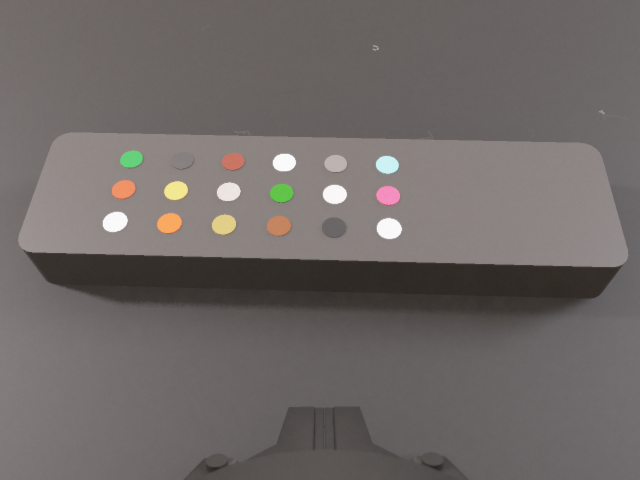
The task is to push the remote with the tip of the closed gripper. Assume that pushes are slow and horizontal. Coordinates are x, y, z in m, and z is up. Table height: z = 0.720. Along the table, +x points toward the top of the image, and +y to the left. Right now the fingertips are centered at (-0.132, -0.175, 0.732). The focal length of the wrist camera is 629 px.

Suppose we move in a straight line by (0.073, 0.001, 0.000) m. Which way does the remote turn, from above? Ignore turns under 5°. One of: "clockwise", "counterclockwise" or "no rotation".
no rotation

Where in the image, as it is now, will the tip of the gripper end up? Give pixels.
(320, 193)

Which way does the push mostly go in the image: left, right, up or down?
up

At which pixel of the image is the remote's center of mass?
(321, 212)

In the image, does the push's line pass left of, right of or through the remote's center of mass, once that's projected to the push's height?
Through it

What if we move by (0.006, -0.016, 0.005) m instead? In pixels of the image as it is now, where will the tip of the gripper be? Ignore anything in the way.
(388, 395)

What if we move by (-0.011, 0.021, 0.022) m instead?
(225, 446)

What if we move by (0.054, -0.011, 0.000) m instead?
(362, 244)

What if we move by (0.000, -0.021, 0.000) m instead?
(409, 425)

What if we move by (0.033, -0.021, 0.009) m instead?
(402, 292)
